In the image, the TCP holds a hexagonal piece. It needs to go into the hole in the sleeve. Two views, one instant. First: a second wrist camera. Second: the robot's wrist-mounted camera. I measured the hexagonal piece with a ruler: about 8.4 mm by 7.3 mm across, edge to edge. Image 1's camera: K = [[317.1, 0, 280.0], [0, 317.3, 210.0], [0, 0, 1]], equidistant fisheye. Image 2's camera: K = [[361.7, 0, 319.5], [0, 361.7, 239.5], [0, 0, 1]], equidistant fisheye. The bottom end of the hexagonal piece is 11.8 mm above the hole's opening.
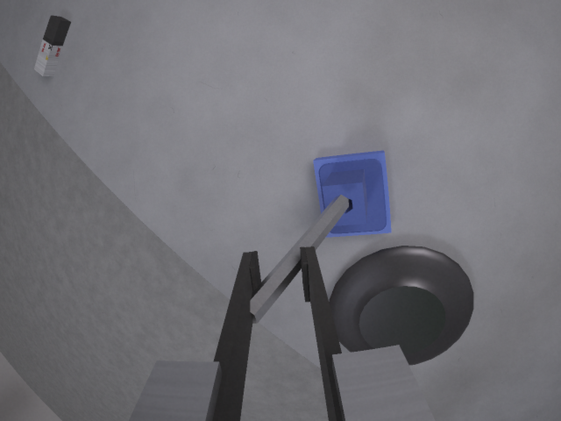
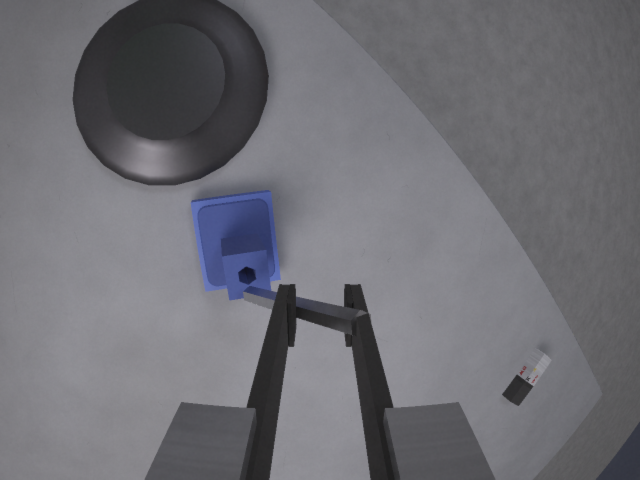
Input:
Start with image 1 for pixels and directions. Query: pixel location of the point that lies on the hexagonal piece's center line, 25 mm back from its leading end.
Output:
(320, 228)

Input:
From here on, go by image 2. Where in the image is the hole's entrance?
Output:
(247, 275)

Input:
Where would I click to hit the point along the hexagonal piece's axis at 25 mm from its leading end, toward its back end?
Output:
(274, 301)

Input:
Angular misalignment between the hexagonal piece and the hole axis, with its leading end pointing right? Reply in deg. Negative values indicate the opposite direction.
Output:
-20

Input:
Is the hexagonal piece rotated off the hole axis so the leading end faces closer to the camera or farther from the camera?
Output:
Farther

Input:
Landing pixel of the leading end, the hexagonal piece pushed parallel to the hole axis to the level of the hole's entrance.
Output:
(248, 285)

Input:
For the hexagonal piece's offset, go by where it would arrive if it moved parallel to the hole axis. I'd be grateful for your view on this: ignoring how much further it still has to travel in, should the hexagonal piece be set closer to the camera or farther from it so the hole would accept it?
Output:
closer

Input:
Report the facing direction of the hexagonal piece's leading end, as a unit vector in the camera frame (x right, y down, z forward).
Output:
[-0.55, 0.02, 0.84]

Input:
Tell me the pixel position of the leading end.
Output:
(250, 294)

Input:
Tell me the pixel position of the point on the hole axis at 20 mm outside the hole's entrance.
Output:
(251, 290)

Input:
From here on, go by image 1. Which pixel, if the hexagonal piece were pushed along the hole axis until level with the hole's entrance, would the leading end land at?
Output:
(343, 195)

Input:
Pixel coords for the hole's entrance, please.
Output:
(344, 205)

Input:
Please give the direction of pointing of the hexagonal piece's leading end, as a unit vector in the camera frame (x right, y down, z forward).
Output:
[0.52, -0.49, 0.69]

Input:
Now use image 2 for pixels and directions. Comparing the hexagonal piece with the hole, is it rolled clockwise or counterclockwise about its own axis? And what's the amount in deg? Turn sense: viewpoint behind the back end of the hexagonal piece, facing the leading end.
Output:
3 deg clockwise

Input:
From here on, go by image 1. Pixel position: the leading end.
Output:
(341, 201)

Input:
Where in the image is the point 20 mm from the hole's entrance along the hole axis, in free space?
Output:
(341, 217)

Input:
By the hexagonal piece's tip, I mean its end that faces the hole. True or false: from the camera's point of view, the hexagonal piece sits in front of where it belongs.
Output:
True
